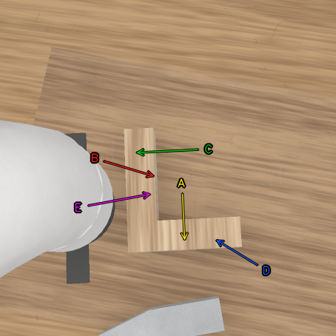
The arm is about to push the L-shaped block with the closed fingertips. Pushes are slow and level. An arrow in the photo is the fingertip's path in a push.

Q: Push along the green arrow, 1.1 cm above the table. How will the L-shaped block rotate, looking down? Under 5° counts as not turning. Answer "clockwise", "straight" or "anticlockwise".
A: anticlockwise
